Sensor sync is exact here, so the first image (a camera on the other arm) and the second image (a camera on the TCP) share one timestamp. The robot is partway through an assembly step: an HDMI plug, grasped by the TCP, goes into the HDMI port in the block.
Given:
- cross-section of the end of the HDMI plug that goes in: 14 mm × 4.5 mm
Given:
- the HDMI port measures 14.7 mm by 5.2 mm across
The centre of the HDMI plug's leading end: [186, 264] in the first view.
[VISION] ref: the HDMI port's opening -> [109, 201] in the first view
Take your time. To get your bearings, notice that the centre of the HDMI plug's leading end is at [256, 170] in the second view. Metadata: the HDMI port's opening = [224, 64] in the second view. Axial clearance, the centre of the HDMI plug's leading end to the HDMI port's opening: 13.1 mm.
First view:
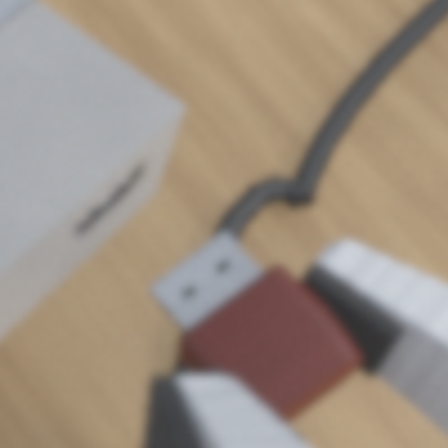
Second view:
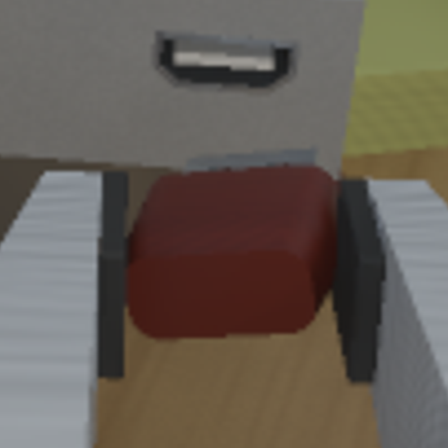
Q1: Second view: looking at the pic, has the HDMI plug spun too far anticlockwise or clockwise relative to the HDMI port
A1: anticlockwise

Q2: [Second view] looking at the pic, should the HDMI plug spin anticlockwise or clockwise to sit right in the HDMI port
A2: clockwise

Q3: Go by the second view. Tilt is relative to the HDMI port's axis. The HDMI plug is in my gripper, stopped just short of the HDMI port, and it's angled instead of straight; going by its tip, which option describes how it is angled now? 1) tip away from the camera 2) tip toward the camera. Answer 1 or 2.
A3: 1

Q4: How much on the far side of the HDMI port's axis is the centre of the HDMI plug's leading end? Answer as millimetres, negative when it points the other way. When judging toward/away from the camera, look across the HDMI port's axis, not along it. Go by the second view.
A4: 7

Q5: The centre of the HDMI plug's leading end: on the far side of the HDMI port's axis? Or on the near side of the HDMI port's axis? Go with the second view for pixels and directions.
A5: Far side

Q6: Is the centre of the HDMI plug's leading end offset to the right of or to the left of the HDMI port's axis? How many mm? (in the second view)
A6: Right, 2 mm

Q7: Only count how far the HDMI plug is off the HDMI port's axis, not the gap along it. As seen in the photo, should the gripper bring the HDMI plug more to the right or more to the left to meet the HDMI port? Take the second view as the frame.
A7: It should bring it more to the left.

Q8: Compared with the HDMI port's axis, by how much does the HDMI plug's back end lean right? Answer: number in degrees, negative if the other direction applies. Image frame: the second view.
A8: -11.2
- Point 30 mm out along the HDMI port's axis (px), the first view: [279, 331]
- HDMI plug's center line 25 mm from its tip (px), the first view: [305, 393]
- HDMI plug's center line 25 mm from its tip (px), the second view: [220, 289]
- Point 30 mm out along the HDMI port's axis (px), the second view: [240, 194]
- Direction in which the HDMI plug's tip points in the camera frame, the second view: [0.21, -0.33, 0.92]
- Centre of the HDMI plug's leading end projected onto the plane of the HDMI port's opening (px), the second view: [248, 115]
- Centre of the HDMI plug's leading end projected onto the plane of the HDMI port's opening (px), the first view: [117, 210]
